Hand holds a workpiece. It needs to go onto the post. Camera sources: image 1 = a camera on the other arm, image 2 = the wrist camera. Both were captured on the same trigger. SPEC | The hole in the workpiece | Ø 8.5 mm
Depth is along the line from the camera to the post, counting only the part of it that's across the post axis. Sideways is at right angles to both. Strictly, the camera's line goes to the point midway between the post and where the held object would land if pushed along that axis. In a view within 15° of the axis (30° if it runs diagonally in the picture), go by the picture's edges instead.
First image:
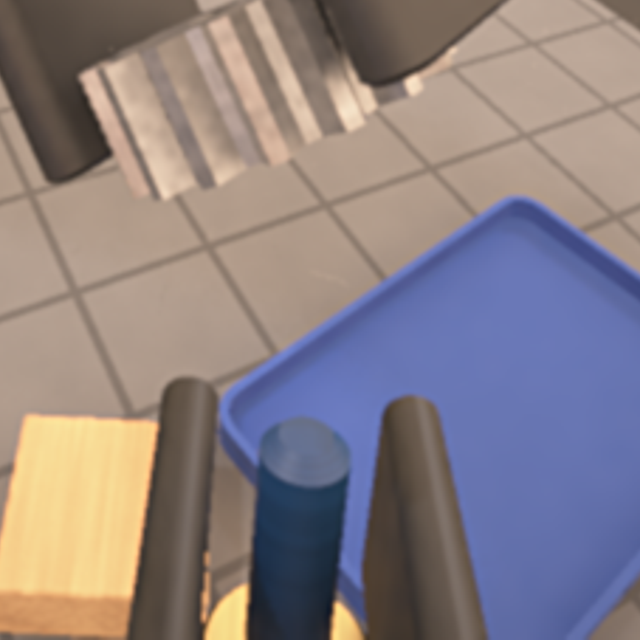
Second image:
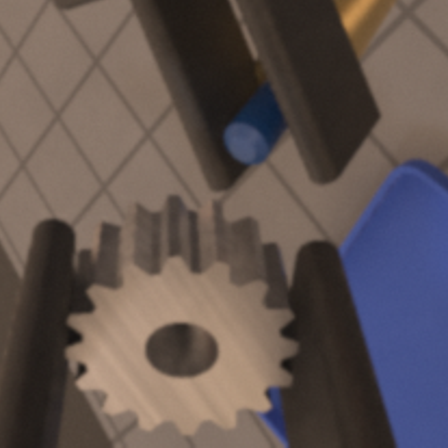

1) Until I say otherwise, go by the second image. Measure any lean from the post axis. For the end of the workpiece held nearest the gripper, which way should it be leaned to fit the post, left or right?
left

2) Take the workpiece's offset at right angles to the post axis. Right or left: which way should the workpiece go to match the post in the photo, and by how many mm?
Left, 4 mm

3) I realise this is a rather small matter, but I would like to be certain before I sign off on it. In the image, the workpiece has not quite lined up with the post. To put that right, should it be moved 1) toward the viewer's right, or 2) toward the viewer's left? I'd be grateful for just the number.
2

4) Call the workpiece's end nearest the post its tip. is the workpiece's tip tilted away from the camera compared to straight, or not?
yes
